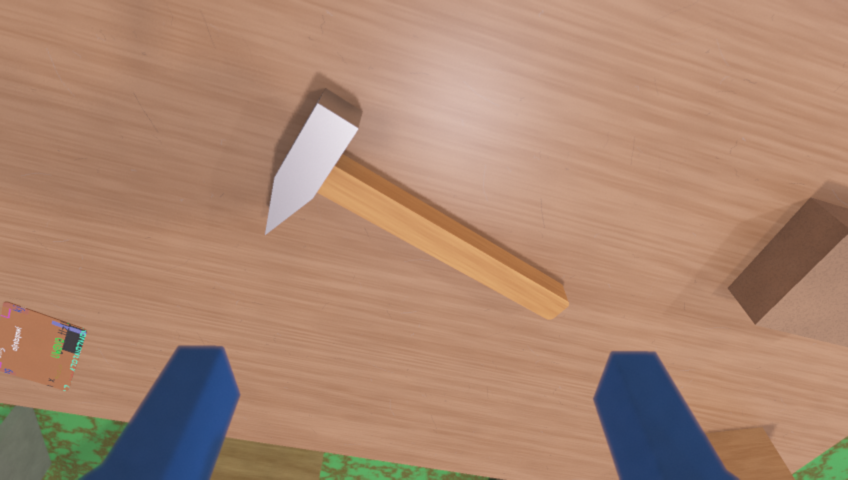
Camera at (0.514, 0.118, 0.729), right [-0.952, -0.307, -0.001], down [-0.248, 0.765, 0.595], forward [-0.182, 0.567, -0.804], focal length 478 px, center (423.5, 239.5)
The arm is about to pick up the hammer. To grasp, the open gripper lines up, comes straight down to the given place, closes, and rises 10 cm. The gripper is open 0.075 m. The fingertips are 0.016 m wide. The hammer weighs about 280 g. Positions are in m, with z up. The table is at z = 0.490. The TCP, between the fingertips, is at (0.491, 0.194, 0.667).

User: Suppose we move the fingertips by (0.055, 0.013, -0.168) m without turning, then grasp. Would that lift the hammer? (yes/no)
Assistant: no
